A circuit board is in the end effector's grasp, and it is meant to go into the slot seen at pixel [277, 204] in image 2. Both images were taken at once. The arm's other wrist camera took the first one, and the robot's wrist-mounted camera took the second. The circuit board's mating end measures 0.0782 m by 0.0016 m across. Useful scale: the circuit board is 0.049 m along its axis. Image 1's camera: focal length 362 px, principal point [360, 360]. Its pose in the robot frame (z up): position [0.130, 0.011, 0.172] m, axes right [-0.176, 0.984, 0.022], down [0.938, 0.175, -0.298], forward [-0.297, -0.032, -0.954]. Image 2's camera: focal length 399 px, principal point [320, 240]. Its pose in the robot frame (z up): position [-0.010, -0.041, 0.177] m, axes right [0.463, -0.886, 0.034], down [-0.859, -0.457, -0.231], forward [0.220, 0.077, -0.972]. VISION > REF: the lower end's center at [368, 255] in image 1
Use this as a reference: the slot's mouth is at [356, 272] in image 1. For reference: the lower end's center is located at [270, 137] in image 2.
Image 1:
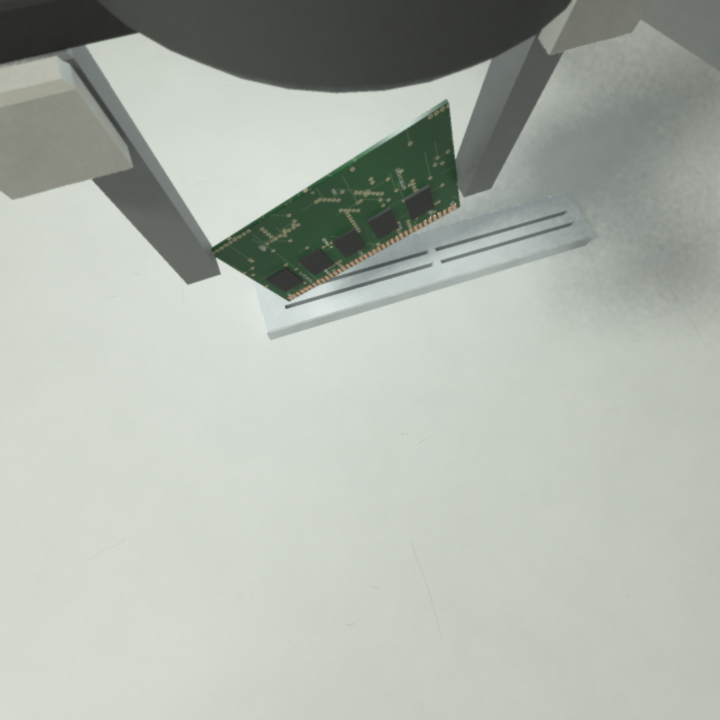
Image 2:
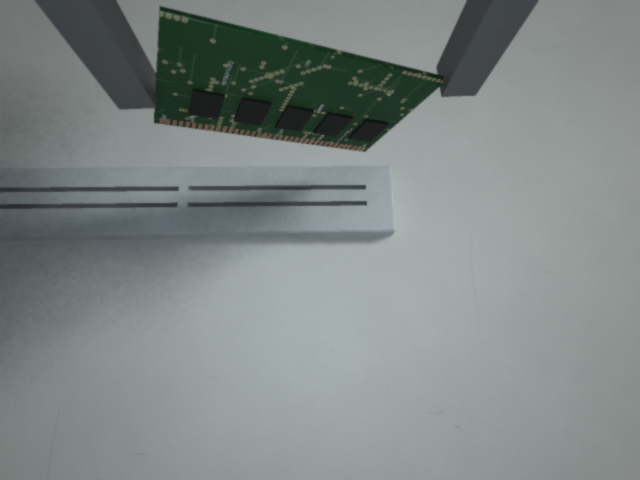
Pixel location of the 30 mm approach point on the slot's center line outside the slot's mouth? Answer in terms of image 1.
[357, 235]
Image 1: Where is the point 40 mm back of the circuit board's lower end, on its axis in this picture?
[329, 199]
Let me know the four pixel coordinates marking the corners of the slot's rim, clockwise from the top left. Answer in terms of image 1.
[282, 291], [425, 250], [426, 254], [283, 295]
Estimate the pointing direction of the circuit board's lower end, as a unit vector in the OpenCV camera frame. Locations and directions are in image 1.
[0.32, 0.15, 0.94]
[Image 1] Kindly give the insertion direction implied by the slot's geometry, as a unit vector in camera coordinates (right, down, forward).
[-0.02, 0.30, 0.95]
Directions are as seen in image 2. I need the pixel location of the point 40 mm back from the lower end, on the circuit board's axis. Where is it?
[312, 69]
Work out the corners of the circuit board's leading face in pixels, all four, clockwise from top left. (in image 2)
[159, 119], [360, 147], [360, 151], [159, 124]
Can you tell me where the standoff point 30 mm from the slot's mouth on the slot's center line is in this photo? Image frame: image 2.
[272, 177]
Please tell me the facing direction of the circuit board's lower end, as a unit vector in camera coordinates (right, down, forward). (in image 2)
[-0.39, 0.24, 0.89]
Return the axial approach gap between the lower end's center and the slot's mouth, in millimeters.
35 mm
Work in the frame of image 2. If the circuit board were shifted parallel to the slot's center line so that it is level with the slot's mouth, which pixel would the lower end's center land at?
[277, 174]
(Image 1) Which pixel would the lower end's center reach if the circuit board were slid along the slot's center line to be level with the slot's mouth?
[365, 295]
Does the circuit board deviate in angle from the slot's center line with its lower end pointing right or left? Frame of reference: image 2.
Left
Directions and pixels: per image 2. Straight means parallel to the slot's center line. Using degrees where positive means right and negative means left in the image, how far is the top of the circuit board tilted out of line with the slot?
21°
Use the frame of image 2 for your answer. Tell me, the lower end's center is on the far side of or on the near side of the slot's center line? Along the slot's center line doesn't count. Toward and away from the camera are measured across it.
Far side
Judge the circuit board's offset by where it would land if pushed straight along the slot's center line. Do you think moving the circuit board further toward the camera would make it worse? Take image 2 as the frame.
No
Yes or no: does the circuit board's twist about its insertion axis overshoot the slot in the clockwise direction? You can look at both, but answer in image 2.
No
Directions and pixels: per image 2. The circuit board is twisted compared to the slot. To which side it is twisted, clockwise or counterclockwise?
Counterclockwise
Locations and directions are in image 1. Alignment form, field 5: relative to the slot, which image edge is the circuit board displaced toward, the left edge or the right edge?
Right edge
